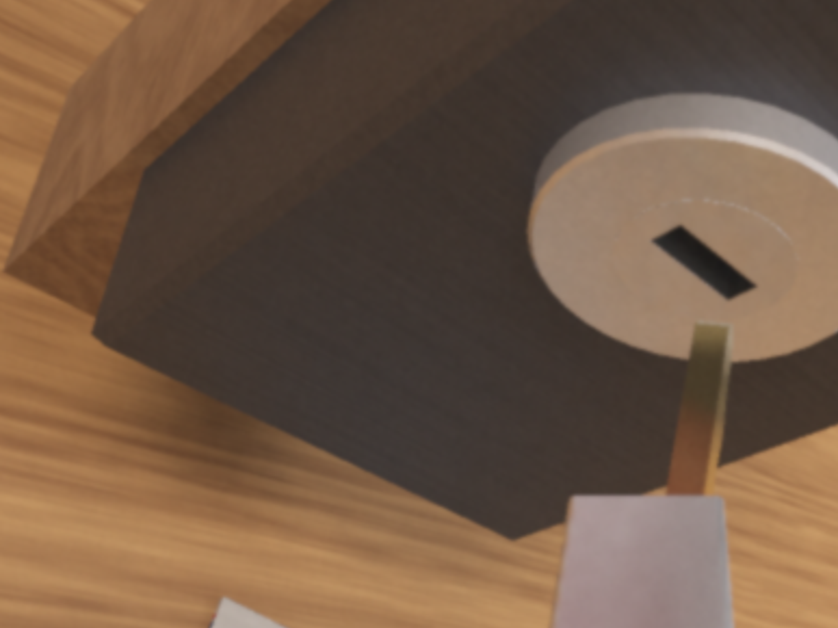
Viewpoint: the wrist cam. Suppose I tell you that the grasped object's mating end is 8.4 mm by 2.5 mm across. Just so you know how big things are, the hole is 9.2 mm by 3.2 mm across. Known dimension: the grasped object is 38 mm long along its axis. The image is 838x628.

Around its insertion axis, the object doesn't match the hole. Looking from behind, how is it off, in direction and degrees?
Clockwise by 41°
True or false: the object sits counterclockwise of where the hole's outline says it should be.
False.
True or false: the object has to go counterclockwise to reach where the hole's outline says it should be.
True.
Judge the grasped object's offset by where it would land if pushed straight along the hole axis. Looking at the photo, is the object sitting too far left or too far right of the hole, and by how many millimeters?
Too far right, 1.4 mm
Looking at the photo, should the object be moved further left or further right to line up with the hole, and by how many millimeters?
Further left, 1.4 mm
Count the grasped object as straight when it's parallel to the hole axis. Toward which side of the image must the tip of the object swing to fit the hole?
Left
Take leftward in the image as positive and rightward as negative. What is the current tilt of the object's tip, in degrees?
-3°
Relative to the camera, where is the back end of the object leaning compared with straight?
Toward the camera
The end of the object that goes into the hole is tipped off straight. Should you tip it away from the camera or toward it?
toward
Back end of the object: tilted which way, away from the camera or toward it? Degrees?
Toward the camera, 7°
